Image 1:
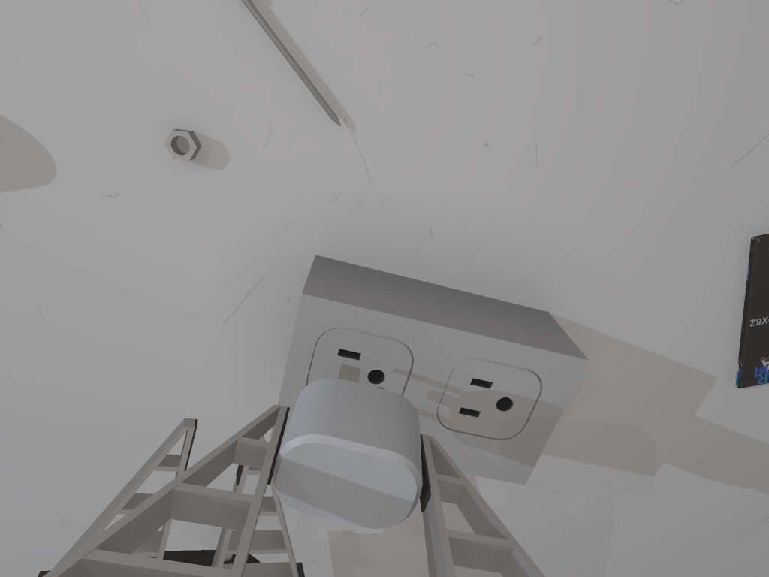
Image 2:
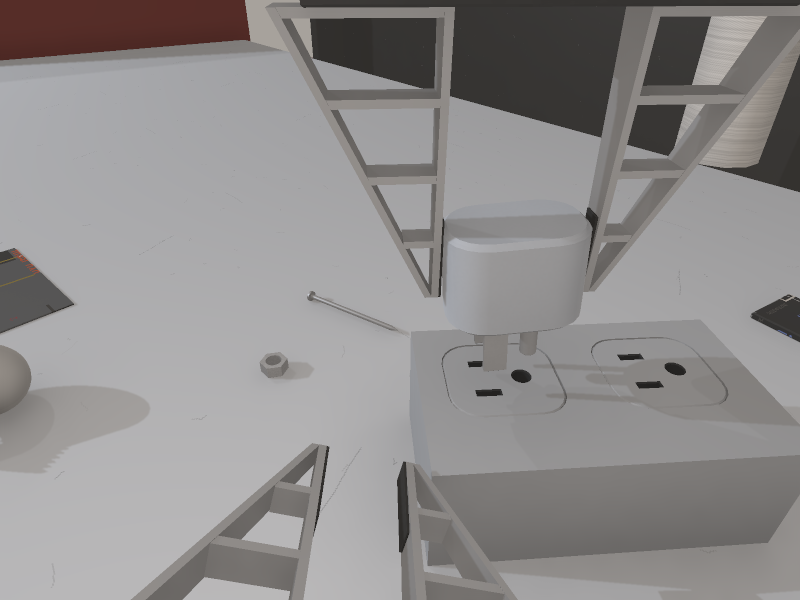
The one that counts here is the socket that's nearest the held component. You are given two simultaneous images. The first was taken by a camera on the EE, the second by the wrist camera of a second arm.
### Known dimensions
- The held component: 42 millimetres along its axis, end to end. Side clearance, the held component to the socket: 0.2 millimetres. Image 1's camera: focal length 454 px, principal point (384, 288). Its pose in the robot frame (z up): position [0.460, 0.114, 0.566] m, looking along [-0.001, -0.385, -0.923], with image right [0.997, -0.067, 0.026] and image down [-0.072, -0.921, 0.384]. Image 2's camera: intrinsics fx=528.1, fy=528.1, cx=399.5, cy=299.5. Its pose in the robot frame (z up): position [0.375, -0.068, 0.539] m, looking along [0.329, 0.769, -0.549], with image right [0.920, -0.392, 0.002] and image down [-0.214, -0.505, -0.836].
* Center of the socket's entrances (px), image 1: (359, 373)
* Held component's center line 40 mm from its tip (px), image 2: (514, 227)
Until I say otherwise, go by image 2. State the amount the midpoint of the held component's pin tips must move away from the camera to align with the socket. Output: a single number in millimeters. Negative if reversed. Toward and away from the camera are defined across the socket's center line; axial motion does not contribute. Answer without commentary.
-0.6
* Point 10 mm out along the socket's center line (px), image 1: (358, 390)
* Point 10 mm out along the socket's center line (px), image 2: (505, 350)
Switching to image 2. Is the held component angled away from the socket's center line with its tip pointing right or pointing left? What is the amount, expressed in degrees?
Right, 4 degrees
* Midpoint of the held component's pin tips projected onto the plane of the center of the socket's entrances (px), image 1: (362, 372)
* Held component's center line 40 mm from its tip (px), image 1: (347, 481)
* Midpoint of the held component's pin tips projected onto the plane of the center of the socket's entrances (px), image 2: (503, 375)
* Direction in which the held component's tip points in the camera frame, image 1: [0.04, -0.37, 0.93]
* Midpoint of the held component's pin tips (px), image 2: (507, 353)
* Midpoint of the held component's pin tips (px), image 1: (361, 387)
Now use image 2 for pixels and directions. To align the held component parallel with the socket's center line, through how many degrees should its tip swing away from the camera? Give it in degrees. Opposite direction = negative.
-1
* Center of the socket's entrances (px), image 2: (501, 376)
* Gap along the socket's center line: 8.5 mm
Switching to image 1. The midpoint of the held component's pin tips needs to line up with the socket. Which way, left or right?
Left
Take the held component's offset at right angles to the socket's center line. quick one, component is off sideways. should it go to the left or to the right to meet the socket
to the left
